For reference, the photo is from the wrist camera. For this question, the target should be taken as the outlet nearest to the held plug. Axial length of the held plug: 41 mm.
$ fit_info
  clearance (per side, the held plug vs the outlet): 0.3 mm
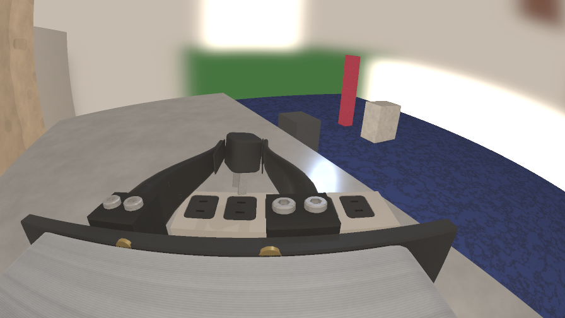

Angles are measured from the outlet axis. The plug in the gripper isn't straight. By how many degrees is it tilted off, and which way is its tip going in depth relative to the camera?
7°, tip toward the camera
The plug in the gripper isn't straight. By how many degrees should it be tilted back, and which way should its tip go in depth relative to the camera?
7°, tip away from the camera
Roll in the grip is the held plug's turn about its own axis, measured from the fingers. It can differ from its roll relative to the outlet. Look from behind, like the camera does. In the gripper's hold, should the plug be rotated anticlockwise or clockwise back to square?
It should be rotated clockwise by 25 degrees.
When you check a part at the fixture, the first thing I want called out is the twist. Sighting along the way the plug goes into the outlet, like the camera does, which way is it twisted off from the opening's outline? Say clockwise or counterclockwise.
counterclockwise
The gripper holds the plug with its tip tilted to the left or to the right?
The tip is tilted to the left.
